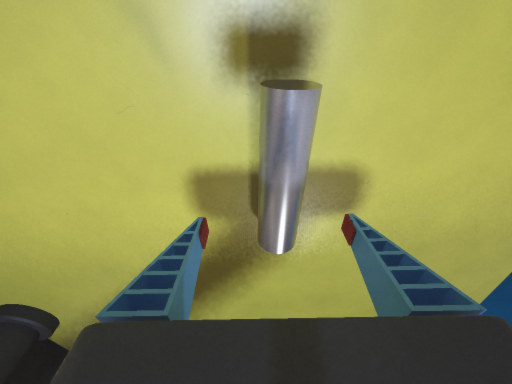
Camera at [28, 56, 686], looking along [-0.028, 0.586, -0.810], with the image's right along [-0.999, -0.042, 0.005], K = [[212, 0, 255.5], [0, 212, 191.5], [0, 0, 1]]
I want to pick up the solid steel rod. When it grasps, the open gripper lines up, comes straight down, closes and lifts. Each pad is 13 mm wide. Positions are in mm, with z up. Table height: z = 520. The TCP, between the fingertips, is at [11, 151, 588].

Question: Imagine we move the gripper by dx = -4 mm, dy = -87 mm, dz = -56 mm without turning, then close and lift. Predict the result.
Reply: The fingers miss it, and close on air.

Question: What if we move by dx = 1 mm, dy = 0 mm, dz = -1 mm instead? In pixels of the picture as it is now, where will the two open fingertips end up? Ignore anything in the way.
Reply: [206, 223] and [340, 220]

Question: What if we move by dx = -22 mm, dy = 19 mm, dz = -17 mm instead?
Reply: [243, 227] and [356, 224]

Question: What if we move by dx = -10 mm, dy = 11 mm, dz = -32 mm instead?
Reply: [228, 206] and [337, 203]

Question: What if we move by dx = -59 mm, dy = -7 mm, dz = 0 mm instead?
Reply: [300, 218] and [439, 215]

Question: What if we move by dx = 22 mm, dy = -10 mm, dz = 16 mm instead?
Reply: [160, 230] and [317, 226]

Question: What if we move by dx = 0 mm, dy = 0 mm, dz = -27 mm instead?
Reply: [214, 198] and [330, 195]

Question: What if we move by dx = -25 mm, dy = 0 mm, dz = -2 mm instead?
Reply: [247, 223] and [380, 220]
